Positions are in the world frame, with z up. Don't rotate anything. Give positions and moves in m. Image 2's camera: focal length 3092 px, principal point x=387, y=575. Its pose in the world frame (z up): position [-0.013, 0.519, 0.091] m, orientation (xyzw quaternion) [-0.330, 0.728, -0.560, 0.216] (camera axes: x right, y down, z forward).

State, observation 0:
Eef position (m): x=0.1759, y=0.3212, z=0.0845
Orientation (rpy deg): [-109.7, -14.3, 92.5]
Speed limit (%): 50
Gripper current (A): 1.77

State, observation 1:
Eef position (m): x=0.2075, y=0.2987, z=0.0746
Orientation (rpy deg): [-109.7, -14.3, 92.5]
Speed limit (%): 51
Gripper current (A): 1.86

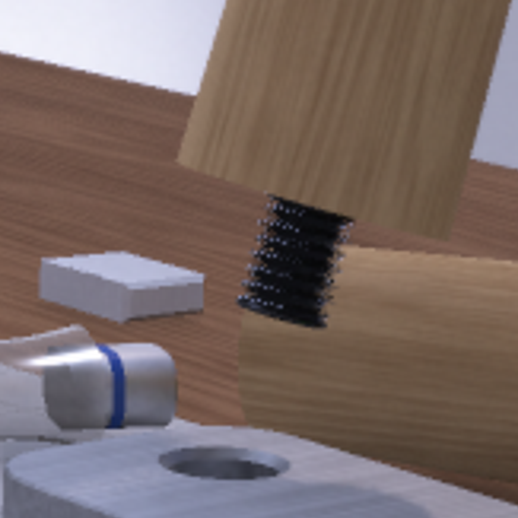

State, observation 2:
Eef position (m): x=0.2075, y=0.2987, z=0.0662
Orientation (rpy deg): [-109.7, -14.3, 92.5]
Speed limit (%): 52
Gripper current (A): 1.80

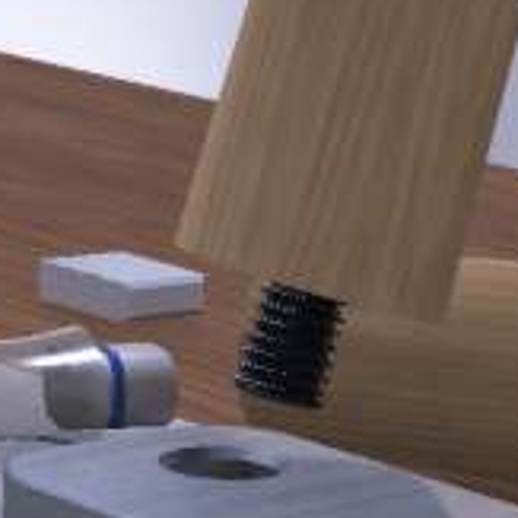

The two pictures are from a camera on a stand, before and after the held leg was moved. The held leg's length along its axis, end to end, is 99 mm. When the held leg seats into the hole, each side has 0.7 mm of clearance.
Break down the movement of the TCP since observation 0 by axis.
x=0.0316, y=-0.0225, z=-0.0183
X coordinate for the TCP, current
0.2075
